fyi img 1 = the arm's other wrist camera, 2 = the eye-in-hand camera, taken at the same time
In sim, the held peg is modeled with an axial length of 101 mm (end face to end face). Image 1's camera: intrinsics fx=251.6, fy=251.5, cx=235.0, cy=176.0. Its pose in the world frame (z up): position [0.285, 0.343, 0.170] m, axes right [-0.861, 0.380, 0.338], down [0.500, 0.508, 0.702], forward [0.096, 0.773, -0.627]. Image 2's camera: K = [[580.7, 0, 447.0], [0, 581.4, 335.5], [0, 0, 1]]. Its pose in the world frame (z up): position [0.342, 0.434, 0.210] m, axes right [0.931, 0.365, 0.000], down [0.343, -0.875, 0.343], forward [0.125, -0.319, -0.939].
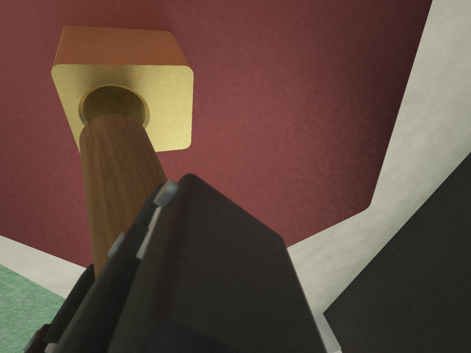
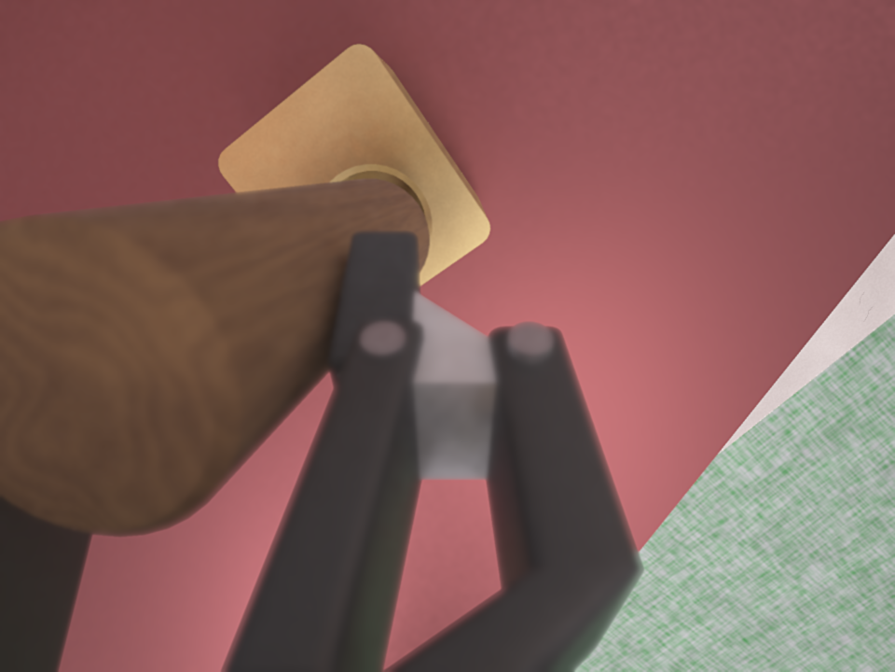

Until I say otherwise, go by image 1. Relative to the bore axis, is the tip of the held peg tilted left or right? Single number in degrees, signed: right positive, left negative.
-6
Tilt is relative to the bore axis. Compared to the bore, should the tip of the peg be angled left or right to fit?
Right.
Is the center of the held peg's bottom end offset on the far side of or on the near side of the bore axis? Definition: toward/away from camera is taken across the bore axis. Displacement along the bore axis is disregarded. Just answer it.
Far side
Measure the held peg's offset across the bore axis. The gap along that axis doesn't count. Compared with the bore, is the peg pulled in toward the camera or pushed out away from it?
Pushed out
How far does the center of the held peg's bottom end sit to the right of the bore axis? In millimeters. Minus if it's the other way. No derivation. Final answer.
-1.2
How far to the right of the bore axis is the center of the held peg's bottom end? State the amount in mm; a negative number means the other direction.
-1.2
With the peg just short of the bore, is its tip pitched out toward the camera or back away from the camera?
Back away from the camera
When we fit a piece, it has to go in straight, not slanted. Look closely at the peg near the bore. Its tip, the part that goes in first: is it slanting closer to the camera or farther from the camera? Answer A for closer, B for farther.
B
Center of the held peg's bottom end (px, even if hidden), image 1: (115, 140)
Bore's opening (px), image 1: (116, 114)
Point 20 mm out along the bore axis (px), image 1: (118, 139)
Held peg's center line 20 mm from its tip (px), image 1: (122, 167)
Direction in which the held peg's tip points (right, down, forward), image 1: [-0.46, -0.63, 0.63]
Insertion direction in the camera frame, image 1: [-0.34, -0.70, 0.63]
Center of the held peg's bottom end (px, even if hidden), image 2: (373, 238)
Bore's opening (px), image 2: (373, 225)
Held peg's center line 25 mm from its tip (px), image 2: (343, 253)
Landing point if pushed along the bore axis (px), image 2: (381, 225)
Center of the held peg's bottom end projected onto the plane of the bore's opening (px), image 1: (113, 118)
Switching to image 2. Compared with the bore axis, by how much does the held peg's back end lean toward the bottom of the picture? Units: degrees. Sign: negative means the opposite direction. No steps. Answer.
-3
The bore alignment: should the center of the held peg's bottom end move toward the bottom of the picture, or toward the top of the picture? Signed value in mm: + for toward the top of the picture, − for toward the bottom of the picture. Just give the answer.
+0.1
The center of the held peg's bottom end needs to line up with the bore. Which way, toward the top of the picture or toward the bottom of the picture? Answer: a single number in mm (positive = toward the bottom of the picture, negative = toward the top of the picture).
-0.1
